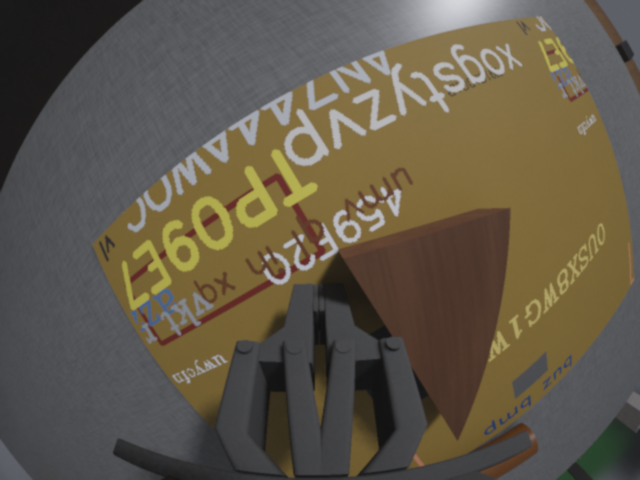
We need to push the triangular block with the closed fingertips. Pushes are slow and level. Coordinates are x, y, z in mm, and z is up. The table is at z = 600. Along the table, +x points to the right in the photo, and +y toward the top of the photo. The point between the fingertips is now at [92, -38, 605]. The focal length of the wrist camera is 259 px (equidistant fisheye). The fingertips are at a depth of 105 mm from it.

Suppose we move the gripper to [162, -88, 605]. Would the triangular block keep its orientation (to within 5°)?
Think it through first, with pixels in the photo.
The push goes from [319, 302] to [451, 382].
In the photo, it goes mostly right.
The center of mass is at [441, 314]. Projected to the push's height, it's at [433, 308].
The push's line passes below the center of mass.
Pushing right, below the center of mass, turns it counterclockwise.
Answer: No.

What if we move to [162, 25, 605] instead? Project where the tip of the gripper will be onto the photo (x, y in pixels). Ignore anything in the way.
[472, 158]

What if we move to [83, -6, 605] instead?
[296, 224]

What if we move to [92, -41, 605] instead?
[319, 310]
